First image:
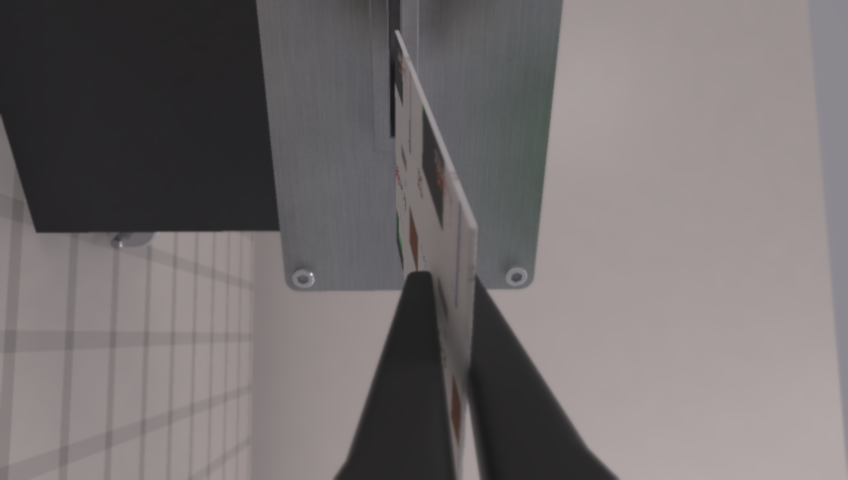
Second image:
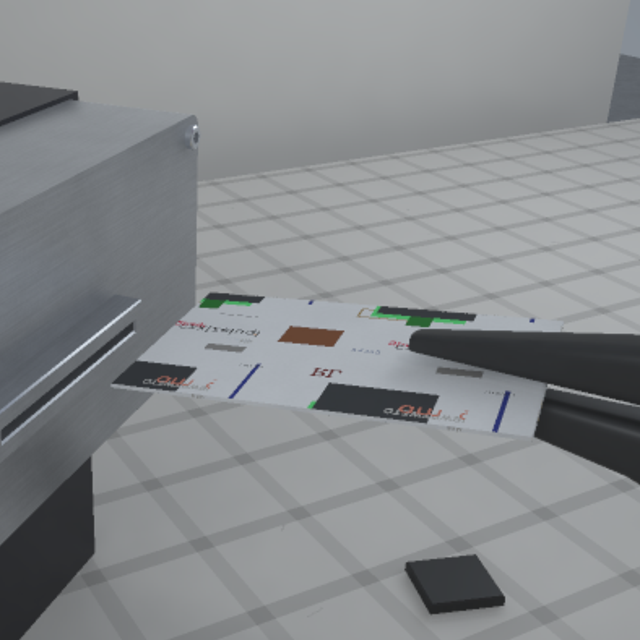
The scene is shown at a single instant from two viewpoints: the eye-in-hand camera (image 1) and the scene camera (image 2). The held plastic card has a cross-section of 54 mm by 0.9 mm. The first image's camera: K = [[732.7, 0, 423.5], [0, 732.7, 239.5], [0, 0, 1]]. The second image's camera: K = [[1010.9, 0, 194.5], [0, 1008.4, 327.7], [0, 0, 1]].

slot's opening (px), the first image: (394, 24)
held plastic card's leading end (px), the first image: (397, 143)
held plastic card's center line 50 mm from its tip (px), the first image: (427, 256)
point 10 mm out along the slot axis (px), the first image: (394, 36)
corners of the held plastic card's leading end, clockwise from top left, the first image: (394, 36), (398, 36), (399, 235), (396, 236)
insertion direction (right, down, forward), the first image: [-0.03, -0.51, 0.86]
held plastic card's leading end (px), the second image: (164, 335)
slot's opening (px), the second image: (75, 375)
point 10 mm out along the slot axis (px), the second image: (115, 385)
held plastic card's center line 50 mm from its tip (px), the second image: (373, 356)
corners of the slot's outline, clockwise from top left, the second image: (1, 431), (134, 321), (134, 331), (2, 442)
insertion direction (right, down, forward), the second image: [-0.91, -0.19, 0.37]
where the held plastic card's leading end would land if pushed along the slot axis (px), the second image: (130, 328)
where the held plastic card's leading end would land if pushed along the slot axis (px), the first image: (397, 129)

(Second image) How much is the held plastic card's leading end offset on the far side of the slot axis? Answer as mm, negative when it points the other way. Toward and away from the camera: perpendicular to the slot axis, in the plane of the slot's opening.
22

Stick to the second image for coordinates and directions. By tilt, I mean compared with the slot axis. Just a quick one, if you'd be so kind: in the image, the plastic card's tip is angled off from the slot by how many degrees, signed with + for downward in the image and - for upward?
+6°

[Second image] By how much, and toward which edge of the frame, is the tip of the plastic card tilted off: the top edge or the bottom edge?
6° toward the bottom edge

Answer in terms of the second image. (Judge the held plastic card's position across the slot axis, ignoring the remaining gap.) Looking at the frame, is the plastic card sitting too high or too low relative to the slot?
Too high

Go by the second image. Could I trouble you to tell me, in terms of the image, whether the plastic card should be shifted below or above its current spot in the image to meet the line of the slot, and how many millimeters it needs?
Below, 13 mm

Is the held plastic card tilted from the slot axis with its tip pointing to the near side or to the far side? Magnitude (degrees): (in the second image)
far side, 3 deg

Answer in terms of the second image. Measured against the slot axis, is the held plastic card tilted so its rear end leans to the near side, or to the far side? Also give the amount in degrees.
near side, 3 deg

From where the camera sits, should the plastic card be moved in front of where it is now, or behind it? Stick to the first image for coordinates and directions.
in front
